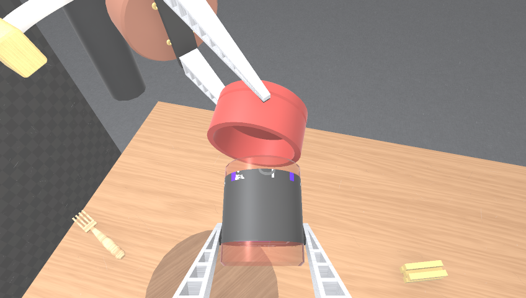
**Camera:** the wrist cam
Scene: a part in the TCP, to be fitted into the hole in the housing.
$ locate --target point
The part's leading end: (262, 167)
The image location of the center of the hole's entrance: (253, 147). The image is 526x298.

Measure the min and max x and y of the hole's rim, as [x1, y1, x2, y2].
[213, 125, 294, 164]
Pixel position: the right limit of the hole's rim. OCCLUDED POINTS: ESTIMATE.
(293, 157)
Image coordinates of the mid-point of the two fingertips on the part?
(262, 226)
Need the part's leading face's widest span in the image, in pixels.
68 px
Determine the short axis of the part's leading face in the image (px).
22 px
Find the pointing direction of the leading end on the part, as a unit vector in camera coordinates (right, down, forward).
[0.00, -0.93, 0.36]
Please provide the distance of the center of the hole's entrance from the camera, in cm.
17.8 cm
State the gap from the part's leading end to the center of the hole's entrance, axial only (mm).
8.1 mm
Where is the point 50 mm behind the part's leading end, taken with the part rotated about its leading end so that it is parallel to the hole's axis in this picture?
(244, 246)
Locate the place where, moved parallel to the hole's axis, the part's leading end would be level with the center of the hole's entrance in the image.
(265, 156)
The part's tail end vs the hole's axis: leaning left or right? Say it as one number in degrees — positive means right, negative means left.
12
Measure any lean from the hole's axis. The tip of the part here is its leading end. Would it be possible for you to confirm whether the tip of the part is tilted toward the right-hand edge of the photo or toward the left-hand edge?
It is tilted toward the left-hand edge.
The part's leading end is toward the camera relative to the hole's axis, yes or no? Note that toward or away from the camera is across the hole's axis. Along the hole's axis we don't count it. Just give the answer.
No
